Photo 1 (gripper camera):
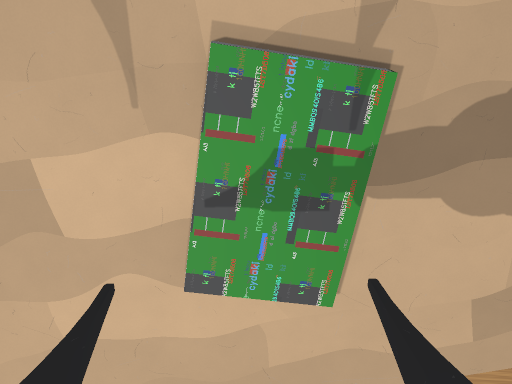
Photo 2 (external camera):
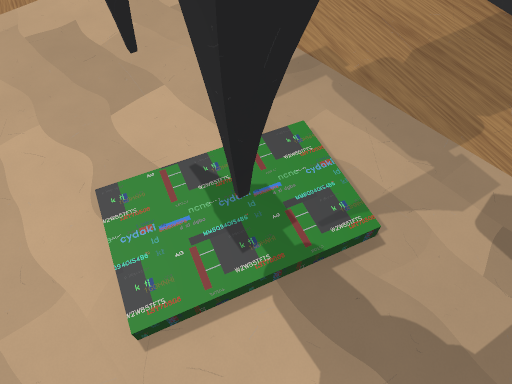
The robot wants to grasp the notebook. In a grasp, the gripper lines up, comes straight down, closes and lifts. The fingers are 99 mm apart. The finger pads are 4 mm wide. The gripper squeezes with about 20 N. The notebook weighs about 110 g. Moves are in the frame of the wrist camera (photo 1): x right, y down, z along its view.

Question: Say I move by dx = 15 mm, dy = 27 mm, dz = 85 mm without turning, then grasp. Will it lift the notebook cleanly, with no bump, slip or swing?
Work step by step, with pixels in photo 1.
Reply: Open fingertips: [187, 300] and [354, 297]
Their height above the table: 6 mm
Way in: clear.
The fingers overlap it by 6 mm from their tips.
They meet a corner or a slope.
That's too steep for friction to hold.
Answer: No

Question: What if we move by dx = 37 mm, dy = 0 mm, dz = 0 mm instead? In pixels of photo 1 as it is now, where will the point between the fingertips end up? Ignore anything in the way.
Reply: [336, 284]

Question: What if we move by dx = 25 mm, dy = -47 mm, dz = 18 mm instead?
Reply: [301, 165]

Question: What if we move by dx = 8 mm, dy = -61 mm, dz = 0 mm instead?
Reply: [263, 129]
